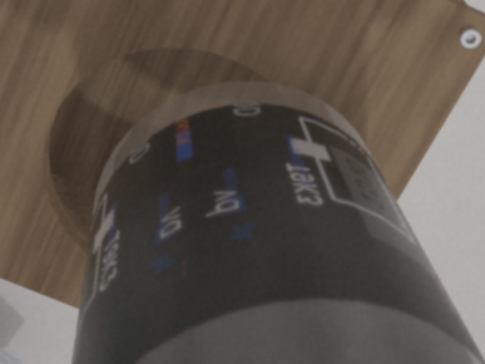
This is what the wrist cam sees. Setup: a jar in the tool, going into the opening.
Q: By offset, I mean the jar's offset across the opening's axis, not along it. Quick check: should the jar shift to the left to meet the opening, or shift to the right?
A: It should shift to the left.

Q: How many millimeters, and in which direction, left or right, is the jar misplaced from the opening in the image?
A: 15 mm, right

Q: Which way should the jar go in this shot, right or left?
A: It should go left.

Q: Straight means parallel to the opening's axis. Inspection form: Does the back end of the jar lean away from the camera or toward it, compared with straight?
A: The back end leans 3° toward the camera.

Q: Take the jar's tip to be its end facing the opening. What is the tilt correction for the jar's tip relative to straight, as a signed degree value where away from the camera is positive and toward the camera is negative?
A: -3°

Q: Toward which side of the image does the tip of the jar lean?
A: Left

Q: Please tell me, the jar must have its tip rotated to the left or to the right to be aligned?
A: To the right.

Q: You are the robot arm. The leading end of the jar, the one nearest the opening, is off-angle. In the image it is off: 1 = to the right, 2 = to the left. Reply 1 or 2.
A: 2
